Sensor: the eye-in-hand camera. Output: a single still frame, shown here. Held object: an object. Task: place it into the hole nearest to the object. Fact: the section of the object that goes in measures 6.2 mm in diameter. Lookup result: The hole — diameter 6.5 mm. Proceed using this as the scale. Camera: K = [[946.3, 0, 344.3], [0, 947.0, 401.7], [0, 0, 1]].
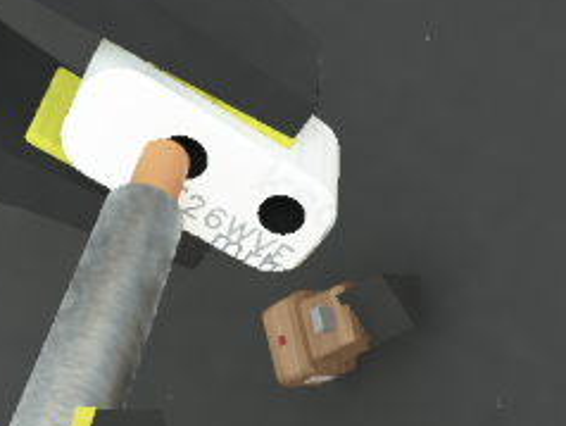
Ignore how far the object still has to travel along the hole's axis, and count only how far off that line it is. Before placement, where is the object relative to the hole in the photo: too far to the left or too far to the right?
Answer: It's too far to the left.
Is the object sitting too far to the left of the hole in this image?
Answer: Yes
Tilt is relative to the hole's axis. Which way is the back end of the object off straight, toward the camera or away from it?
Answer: Away from the camera, by 3°.
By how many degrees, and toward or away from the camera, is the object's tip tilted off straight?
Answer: 3 degrees, toward the camera.
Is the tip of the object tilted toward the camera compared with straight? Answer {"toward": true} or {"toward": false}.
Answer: {"toward": true}
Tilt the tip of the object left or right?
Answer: Left
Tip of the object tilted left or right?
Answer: Right
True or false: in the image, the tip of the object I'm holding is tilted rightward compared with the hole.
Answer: True
